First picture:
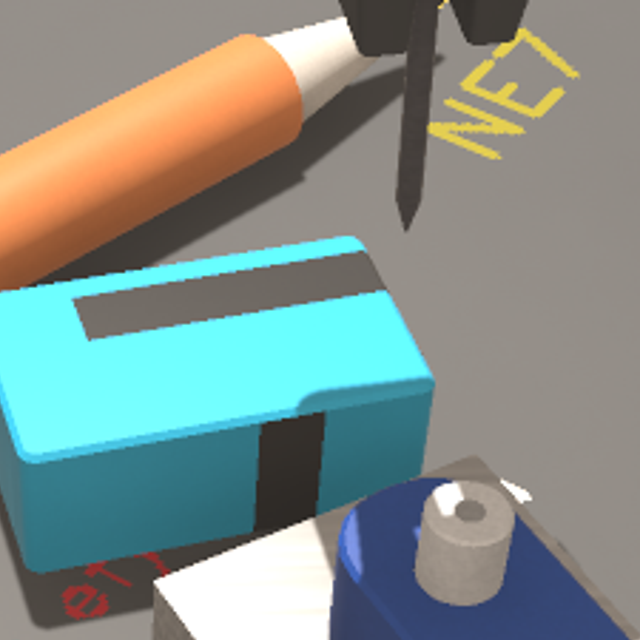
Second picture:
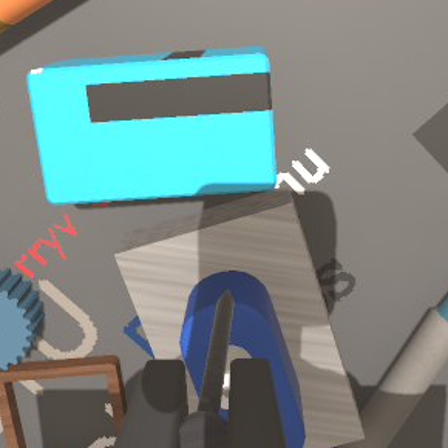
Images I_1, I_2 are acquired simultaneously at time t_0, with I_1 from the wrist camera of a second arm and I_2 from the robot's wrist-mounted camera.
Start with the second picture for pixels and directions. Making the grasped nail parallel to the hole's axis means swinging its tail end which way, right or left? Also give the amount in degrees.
2° right

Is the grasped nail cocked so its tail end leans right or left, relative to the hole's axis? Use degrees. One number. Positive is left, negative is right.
2

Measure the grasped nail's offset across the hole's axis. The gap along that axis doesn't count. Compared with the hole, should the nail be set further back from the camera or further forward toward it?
Further back

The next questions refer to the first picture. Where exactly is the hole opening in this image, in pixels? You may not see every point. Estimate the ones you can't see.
(469, 510)

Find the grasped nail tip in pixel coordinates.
(405, 230)

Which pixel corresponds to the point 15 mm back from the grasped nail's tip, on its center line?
(415, 115)

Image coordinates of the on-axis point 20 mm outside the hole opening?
(495, 367)

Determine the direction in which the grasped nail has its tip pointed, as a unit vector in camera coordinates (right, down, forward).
[-0.01, 0.63, 0.78]

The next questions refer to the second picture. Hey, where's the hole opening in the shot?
(230, 391)

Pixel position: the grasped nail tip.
(227, 290)

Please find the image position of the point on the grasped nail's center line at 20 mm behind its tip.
(216, 358)

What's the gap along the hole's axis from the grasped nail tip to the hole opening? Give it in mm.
12.8 mm

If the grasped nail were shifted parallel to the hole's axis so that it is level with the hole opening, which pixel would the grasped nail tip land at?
(230, 259)

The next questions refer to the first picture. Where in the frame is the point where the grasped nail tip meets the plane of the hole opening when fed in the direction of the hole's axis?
(394, 320)
